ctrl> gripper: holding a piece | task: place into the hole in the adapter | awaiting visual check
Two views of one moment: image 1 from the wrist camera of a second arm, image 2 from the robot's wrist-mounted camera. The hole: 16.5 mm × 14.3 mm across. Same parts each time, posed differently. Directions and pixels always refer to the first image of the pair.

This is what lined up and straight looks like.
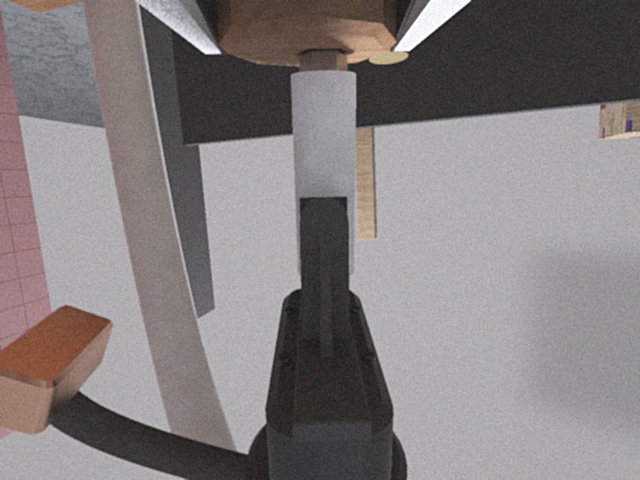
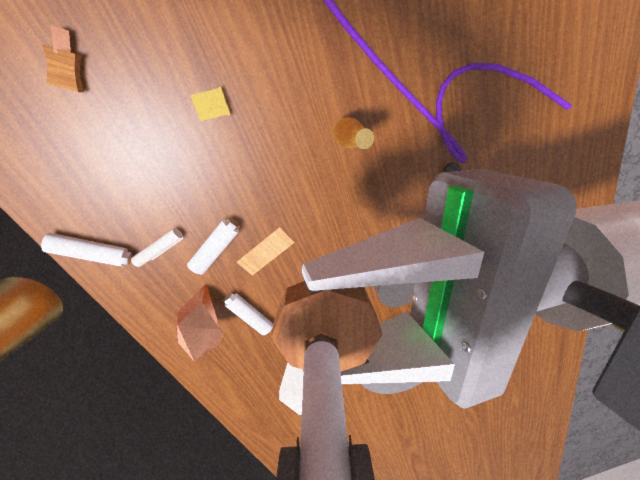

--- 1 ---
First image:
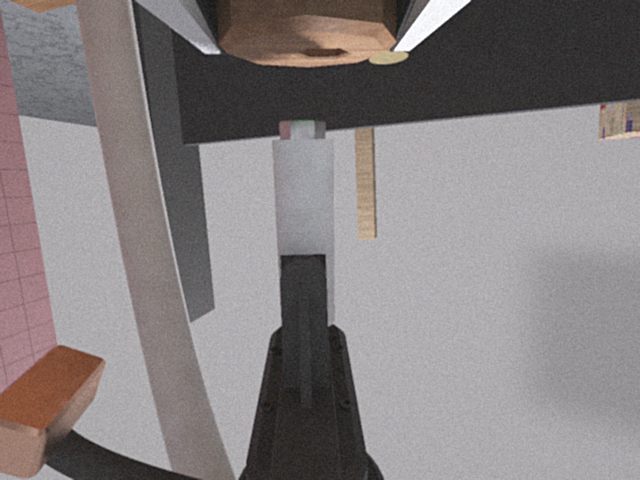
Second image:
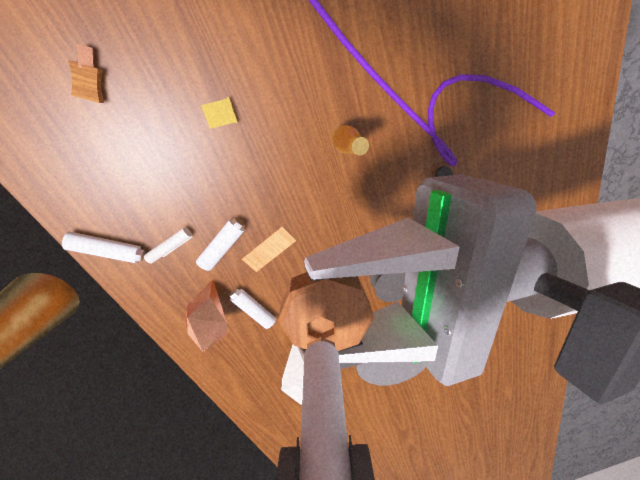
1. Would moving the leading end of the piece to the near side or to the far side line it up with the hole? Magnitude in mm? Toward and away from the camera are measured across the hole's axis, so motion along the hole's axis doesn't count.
near side, 0.2 mm
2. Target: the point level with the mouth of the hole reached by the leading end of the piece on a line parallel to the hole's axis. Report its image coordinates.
[300, 54]
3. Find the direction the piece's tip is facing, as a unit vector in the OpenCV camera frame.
[-0.02, -0.96, -0.28]
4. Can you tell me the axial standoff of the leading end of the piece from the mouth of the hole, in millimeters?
19.1 mm

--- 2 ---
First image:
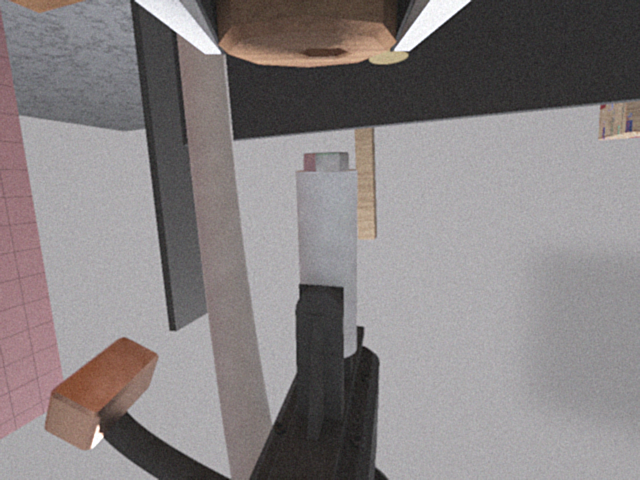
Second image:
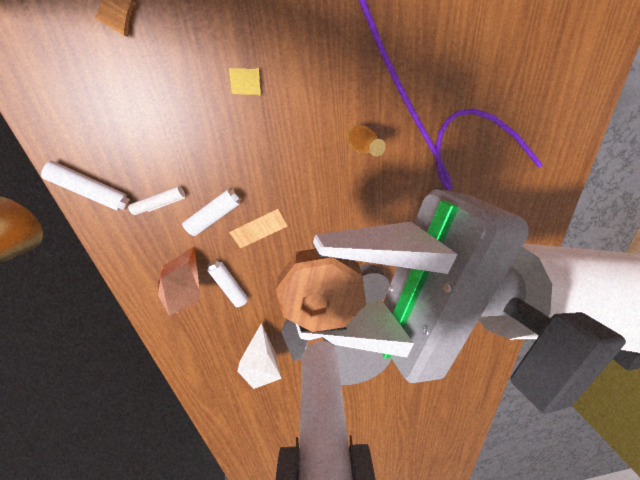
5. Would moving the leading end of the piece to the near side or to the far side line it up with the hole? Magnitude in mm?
far side, 1.9 mm
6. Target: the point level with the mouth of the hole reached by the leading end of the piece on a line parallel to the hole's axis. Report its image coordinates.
[325, 52]
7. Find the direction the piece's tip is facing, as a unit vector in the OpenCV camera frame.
[-0.02, -0.97, -0.26]
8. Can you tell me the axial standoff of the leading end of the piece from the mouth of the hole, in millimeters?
29.0 mm

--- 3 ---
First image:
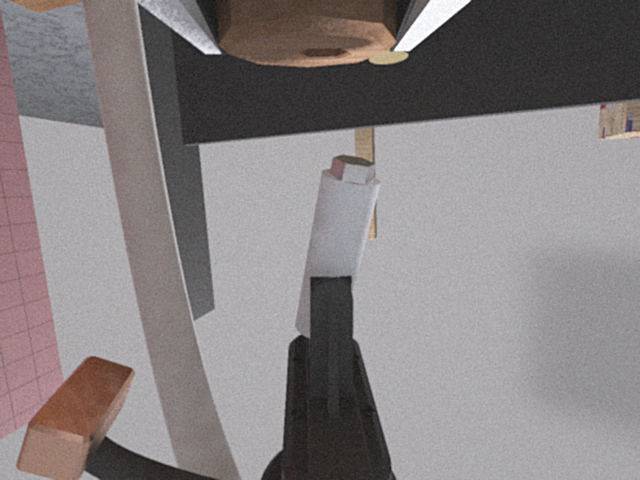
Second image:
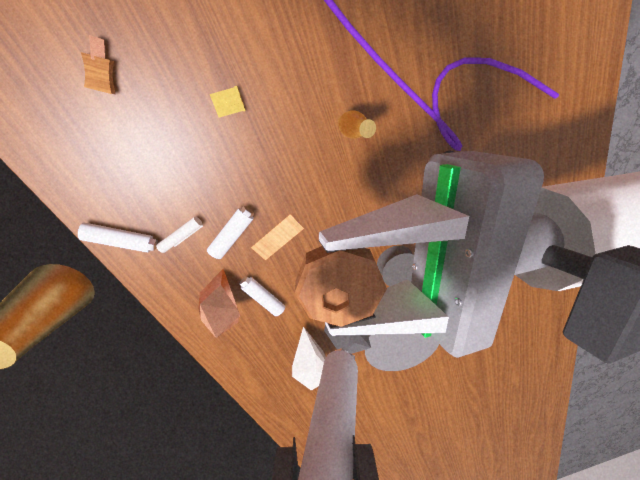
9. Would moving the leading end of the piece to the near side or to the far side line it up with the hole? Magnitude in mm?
near side, 0.9 mm
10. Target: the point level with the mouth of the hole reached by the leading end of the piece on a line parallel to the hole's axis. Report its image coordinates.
[355, 53]
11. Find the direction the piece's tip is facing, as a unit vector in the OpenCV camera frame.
[0.16, -0.88, -0.44]
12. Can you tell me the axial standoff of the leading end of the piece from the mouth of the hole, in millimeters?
31.7 mm

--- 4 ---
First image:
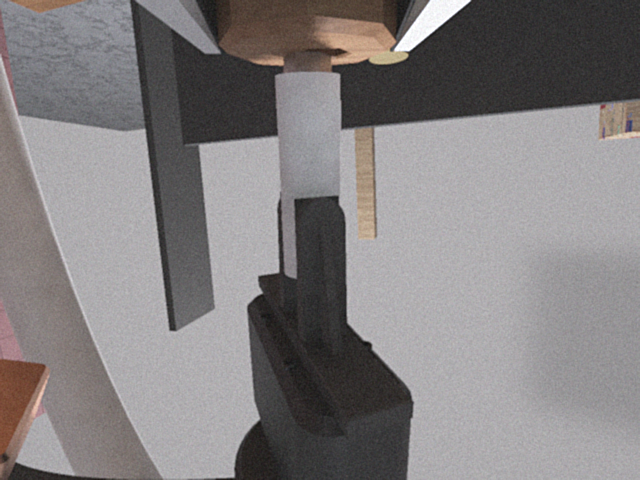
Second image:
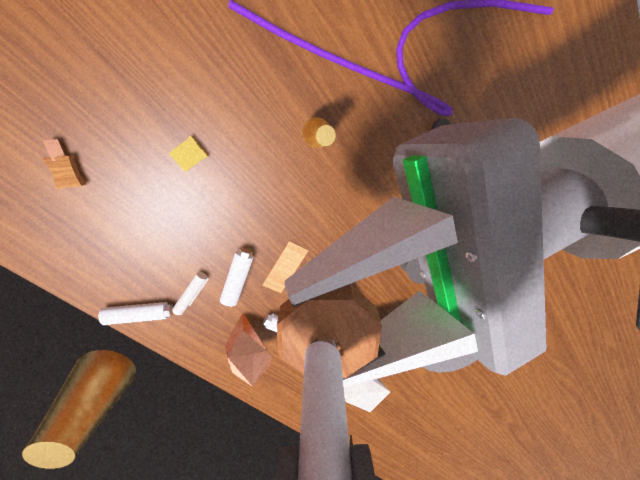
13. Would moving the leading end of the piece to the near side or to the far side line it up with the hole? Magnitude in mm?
near side, 0.1 mm
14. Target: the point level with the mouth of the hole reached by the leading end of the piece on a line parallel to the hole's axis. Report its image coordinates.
[307, 54]
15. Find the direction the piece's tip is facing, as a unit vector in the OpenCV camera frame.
[-0.02, -0.95, -0.30]
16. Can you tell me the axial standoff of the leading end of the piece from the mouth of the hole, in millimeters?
0.3 mm

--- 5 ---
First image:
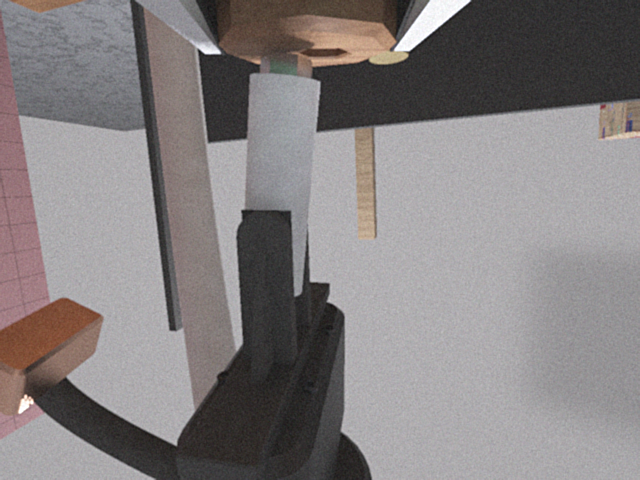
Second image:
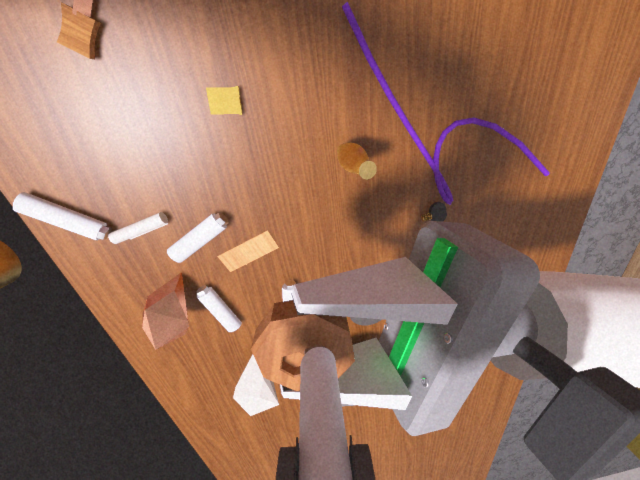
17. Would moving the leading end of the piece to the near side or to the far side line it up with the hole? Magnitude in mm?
far side, 8.5 mm
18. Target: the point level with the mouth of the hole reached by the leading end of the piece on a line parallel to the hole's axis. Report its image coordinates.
[286, 48]
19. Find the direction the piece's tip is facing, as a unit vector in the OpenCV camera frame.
[0.09, -0.96, -0.26]
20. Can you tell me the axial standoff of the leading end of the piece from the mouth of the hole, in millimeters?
2.5 mm
